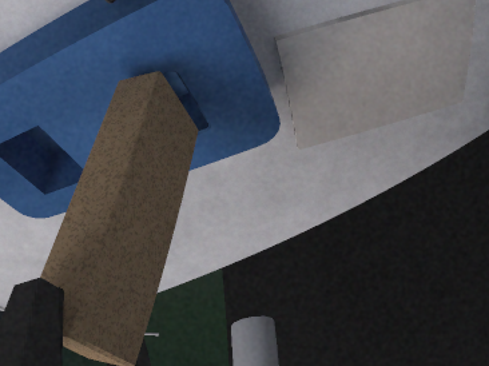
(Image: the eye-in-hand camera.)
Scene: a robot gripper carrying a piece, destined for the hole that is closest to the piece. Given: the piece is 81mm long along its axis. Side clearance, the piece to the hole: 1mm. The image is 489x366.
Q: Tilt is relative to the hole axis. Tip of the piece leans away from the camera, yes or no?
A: No
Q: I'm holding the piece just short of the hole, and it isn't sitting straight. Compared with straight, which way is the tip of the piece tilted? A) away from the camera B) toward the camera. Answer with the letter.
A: B
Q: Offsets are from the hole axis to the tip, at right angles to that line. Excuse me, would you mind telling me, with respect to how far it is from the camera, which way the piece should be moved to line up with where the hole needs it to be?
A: Farther from the camera
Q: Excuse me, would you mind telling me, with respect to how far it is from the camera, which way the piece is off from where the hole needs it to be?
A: Too near the camera
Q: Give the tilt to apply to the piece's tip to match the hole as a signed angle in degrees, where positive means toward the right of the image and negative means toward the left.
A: -16°
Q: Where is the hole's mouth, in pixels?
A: (171, 110)
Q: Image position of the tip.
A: (160, 104)
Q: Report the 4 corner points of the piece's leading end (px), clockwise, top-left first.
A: (121, 80), (159, 71), (196, 128), (160, 133)
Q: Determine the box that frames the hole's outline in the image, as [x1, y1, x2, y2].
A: [127, 70, 210, 144]
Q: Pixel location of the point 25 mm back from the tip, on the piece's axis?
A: (141, 165)
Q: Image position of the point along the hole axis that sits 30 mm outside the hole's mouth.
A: (176, 176)
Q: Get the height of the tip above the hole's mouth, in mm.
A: 7
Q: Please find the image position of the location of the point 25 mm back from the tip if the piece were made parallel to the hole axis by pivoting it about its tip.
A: (163, 162)
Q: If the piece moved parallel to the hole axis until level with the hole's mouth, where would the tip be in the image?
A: (159, 90)
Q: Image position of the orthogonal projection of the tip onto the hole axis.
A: (172, 124)
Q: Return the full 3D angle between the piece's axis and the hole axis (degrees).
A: 16
